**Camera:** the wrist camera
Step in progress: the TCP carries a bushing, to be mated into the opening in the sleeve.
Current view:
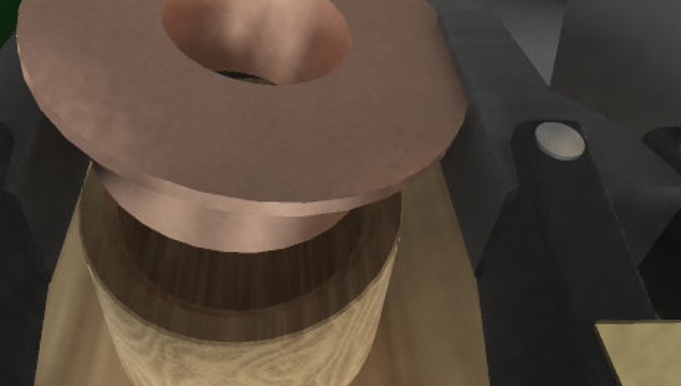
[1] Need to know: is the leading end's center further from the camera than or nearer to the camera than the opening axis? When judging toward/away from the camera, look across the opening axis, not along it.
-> nearer
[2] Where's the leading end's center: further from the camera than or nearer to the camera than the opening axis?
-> nearer
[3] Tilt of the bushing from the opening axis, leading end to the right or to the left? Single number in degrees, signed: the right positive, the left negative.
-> -10
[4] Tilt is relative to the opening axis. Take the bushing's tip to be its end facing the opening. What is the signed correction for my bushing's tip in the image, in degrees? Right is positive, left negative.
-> 10°
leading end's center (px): [235, 126]
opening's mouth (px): [244, 182]
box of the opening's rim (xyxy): [116, 97, 368, 301]
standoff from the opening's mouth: 15.2 mm
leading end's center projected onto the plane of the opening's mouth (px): [238, 193]
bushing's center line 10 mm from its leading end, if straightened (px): [233, 72]
